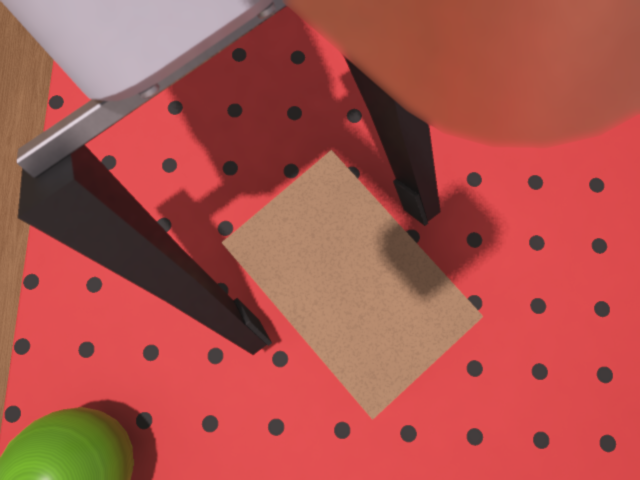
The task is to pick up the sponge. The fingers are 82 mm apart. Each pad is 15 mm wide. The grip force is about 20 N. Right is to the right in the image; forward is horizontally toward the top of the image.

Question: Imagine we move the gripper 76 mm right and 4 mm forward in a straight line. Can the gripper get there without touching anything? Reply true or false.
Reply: false
